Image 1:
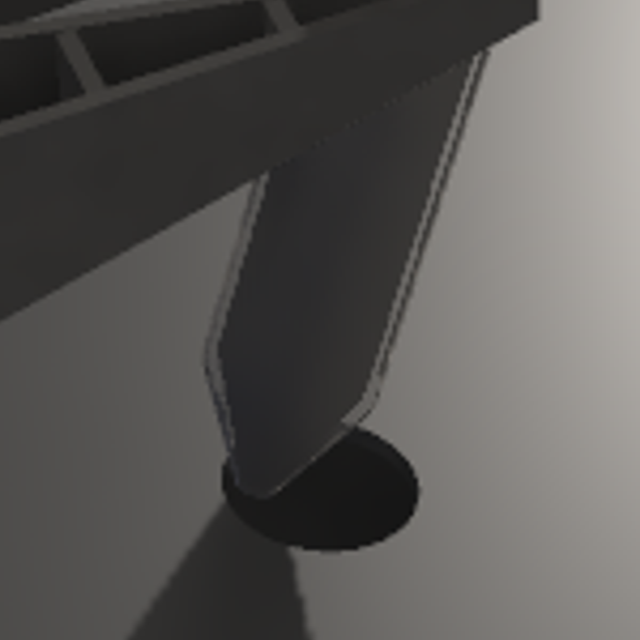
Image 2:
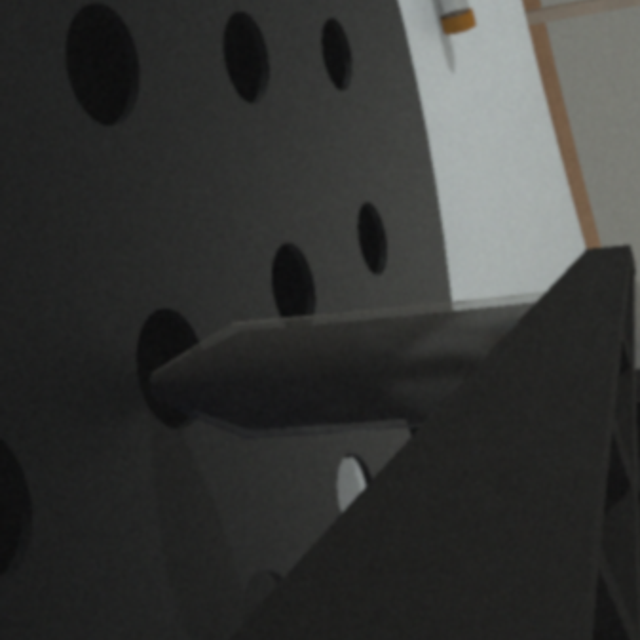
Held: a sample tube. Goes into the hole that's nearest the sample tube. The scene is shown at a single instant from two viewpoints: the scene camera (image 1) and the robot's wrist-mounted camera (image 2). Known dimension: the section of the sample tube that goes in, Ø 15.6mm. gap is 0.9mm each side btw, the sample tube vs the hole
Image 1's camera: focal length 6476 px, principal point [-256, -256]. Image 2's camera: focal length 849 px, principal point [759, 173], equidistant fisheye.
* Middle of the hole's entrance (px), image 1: [320, 484]
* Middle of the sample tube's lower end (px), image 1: [256, 482]
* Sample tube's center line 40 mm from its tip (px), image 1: [359, 152]
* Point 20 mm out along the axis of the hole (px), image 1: [338, 308]
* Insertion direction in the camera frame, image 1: [-0.03, 0.82, 0.58]
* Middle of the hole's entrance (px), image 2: [172, 368]
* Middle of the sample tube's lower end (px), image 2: [156, 386]
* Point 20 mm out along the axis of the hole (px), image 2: [284, 355]
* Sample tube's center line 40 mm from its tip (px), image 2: [423, 365]
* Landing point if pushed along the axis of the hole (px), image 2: [154, 386]
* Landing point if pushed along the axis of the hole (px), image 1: [256, 486]
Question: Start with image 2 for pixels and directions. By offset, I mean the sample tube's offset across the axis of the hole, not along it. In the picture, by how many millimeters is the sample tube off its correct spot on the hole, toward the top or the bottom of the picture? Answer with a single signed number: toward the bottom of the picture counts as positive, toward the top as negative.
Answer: +2.2 mm
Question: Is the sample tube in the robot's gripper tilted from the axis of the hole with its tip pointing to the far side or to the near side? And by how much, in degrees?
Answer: Near side, 9°
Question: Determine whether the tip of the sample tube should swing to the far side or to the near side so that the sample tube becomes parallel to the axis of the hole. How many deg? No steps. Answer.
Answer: Far side, 9°
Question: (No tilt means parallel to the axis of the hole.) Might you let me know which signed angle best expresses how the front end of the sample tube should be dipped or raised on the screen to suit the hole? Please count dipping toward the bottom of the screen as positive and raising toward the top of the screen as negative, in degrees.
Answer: +2°
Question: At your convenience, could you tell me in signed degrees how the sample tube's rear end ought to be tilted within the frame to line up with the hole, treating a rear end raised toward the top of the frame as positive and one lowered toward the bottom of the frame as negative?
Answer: +2°
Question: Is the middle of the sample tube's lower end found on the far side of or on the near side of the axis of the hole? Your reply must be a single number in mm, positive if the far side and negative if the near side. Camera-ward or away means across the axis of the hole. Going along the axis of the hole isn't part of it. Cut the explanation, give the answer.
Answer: -5.2
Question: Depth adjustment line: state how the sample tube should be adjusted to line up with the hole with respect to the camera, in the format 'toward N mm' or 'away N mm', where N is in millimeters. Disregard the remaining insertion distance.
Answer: away 5.2 mm
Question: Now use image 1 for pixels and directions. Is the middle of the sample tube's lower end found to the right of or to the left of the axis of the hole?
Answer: Left
